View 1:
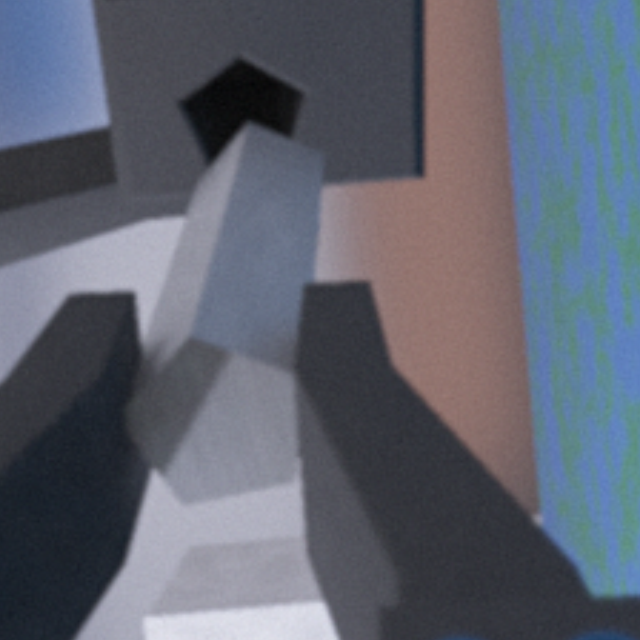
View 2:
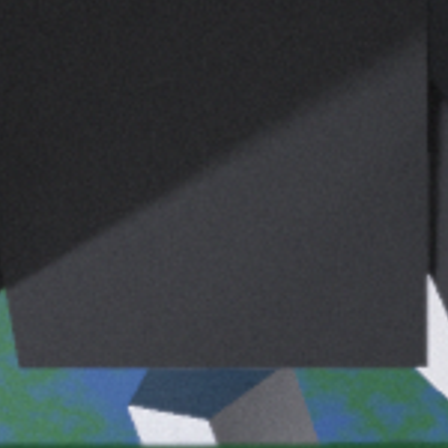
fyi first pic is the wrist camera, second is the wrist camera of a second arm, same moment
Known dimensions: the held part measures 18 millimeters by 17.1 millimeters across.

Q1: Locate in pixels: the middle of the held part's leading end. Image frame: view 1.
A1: (266, 187)

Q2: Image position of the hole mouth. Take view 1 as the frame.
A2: (246, 117)

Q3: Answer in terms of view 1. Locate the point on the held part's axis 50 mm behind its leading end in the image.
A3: (236, 332)

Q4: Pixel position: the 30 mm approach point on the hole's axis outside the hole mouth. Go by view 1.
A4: (256, 228)

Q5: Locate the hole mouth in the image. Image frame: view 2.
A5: (207, 246)

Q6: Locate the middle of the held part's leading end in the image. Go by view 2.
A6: (209, 367)

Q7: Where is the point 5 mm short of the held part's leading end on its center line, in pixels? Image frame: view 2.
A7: (223, 404)

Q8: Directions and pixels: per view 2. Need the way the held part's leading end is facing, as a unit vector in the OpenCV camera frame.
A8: [-0.26, -0.89, -0.38]

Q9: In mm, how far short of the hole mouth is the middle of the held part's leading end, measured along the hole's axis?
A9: 18 mm

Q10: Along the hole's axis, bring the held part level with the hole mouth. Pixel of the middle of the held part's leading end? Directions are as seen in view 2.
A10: (196, 234)

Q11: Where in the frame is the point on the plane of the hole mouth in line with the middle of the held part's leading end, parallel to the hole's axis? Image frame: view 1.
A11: (259, 123)

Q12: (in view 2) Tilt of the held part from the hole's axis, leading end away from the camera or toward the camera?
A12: away

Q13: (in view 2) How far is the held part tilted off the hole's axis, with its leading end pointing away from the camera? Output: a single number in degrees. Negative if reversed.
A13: 9

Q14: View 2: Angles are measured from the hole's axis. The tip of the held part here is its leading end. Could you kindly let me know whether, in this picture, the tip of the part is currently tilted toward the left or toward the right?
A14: The tip is tilted toward the left.

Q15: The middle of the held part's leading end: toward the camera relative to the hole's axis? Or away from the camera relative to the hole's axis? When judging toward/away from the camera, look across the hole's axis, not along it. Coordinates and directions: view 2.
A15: away

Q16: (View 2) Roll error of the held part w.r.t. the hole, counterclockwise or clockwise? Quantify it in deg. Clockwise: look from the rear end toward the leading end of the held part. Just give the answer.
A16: counterclockwise, 11°

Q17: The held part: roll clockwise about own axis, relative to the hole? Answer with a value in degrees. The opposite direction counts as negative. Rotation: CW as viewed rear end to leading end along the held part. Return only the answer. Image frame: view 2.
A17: -11

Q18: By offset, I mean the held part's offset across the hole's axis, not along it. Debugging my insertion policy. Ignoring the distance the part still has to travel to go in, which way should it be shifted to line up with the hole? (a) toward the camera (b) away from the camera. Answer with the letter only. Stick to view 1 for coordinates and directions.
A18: a

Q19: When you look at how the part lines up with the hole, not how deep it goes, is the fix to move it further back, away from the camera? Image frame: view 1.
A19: No
